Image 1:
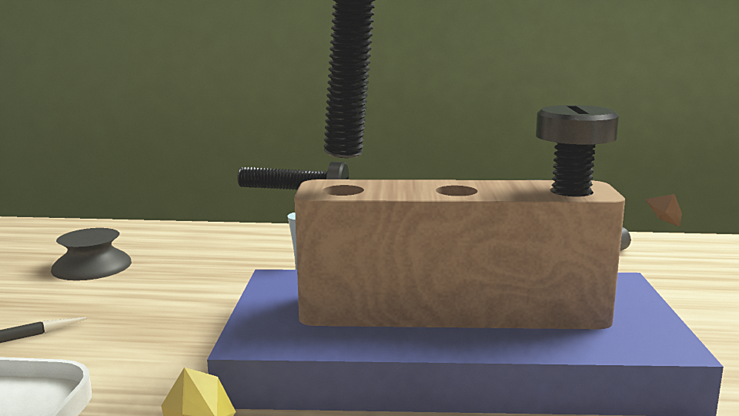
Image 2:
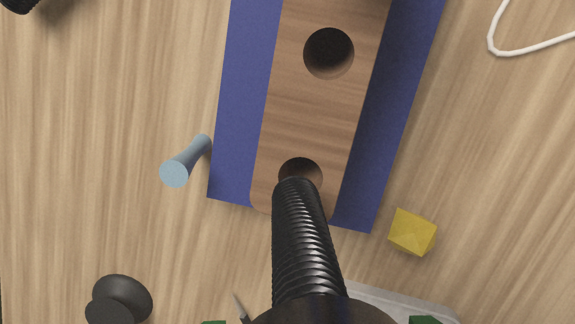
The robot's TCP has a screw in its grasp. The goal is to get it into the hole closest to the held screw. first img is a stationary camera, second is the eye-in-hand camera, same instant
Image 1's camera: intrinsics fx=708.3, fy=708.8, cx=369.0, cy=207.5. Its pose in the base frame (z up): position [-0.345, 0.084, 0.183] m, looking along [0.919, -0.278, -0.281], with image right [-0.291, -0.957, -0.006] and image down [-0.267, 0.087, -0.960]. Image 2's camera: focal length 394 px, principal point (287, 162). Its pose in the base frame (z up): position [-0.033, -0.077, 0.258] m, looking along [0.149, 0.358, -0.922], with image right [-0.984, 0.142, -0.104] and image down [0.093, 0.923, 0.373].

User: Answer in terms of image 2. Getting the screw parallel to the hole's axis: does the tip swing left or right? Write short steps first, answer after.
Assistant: Tip at (295, 196)
50 mm back along its center line: (304, 262)
If it were straight, that would be at (280, 271)
The difference has a component of 21.3 px right
At about 3.33 px/mm, that's 21.3 / 3.33 = 6.4 mm
Its tail end leans asin(6.4 / 50) = 7° that way, so its tip points left
So: Right
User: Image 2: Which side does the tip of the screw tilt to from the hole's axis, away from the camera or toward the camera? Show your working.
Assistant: Tip at (295, 196)
50 mm back along its center line: (304, 262)
If it were straight, that would be at (280, 271)
The difference has a component of 12.4 px toward the camera
At about 2.74 px/mm, that's 12.4 / 2.74 = 4.5 mm
Its tail end leans asin(4.5 / 50) = 5° that way, so its tip points away from the camera
So: Away
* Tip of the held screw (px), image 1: (343, 151)
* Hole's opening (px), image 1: (343, 190)
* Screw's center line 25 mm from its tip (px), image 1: (346, 102)
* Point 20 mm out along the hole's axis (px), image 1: (342, 151)
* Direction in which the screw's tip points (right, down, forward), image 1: [-0.08, 0.91, 0.40]
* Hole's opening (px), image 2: (300, 178)
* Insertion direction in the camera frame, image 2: [0.10, -0.37, 0.92]
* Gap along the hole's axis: 19.5 mm
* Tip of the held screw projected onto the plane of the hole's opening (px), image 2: (298, 177)
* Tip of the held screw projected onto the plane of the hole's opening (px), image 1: (343, 189)
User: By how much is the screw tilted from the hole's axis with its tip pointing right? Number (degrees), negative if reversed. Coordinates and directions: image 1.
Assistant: -5
